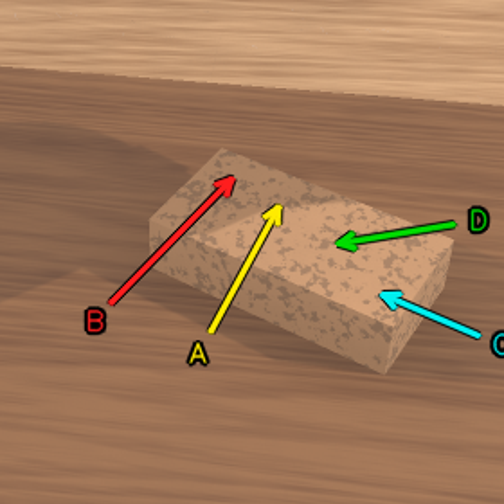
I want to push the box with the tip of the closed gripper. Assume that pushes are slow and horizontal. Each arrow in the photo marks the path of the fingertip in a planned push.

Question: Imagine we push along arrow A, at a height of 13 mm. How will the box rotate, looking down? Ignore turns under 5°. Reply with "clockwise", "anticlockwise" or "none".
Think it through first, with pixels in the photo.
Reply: The push goes from (211, 331) to (278, 207).
In the photo, it goes mostly up.
The center of mass is at (297, 253).
The push's line passes left of the center of mass.
Pushing up, left of the center of mass, turns it clockwise.
Answer: clockwise
